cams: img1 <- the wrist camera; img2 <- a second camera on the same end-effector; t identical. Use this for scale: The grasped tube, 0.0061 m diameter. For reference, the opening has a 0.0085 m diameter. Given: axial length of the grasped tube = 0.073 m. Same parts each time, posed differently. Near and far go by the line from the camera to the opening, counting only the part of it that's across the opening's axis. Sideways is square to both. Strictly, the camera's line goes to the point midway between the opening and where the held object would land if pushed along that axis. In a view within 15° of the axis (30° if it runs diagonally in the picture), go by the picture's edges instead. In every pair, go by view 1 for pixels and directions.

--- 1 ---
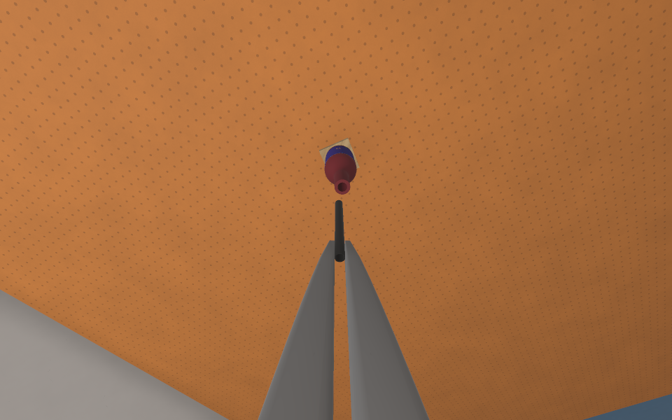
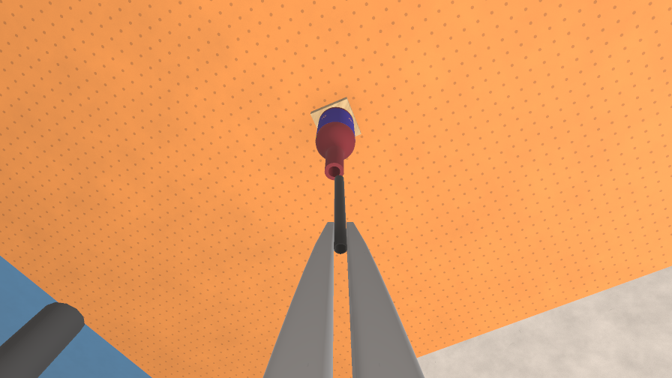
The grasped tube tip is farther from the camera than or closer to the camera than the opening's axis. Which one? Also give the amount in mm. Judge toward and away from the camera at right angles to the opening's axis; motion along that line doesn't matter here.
farther, 6 mm
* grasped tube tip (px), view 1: (338, 203)
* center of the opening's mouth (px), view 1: (342, 187)
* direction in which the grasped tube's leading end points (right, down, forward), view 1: [0.00, -0.46, 0.89]

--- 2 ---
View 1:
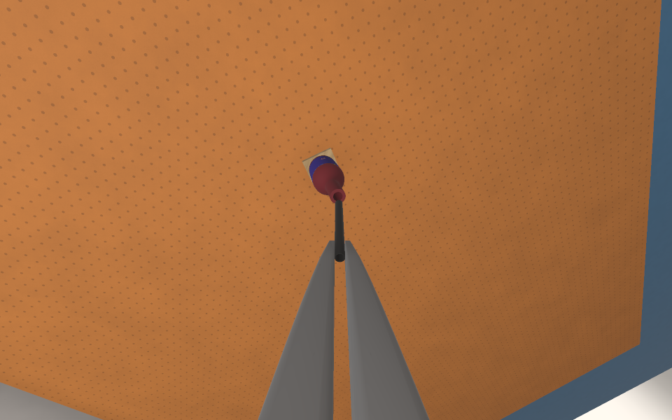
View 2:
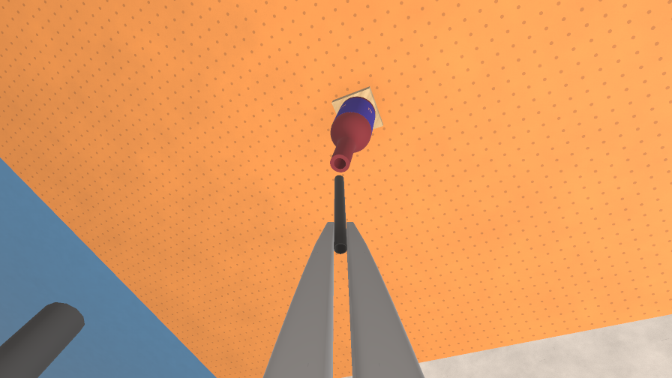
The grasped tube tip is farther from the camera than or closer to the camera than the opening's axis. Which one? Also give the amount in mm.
closer, 2 mm
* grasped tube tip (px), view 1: (338, 203)
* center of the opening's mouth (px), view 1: (337, 196)
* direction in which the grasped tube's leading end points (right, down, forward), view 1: [0.00, -0.46, 0.89]

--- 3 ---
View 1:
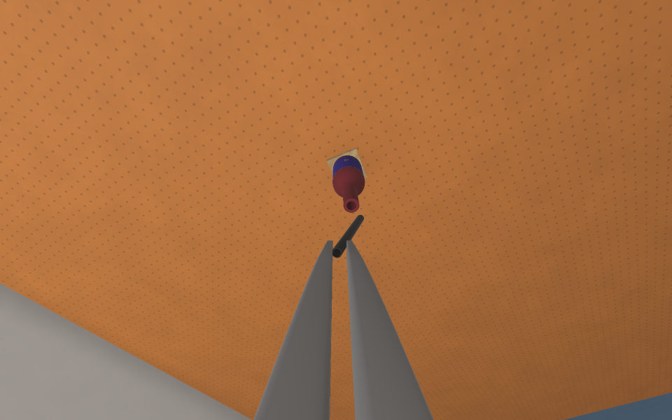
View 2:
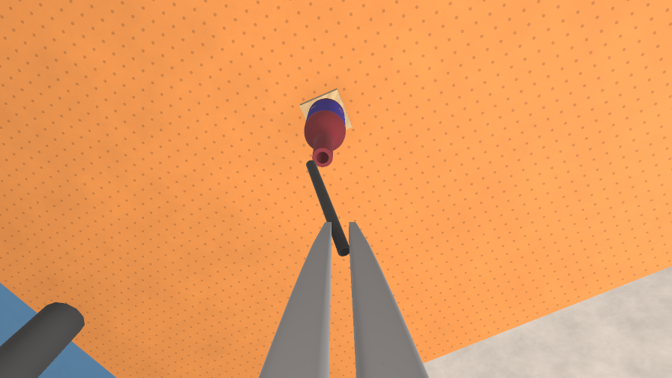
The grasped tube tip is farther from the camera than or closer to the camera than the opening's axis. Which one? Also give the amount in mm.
farther, 4 mm
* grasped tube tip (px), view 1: (360, 218)
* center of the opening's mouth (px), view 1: (351, 205)
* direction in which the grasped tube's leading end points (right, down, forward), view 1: [0.27, -0.26, 0.93]

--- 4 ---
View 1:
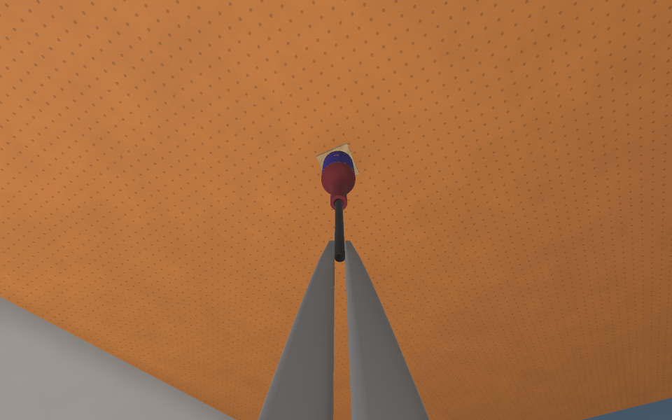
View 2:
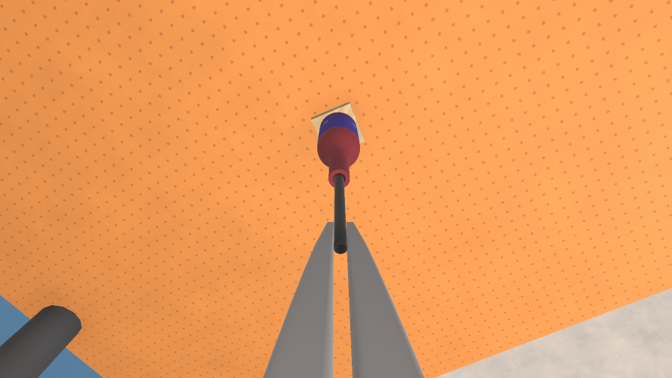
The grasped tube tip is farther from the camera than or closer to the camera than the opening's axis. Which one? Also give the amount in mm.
0 mm
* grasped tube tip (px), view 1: (338, 203)
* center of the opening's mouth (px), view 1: (338, 203)
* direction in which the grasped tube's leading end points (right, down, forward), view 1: [0.00, -0.46, 0.89]
